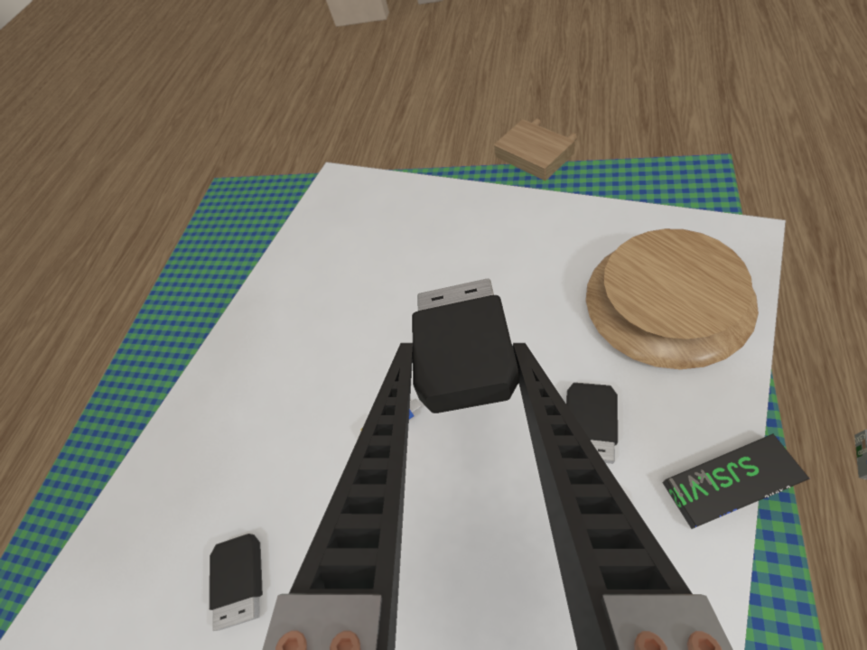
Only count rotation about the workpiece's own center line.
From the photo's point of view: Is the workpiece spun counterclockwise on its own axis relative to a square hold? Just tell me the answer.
Yes

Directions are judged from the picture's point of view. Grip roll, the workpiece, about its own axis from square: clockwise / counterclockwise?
Counterclockwise

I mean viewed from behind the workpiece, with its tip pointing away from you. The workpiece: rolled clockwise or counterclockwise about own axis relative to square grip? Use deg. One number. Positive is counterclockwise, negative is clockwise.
14
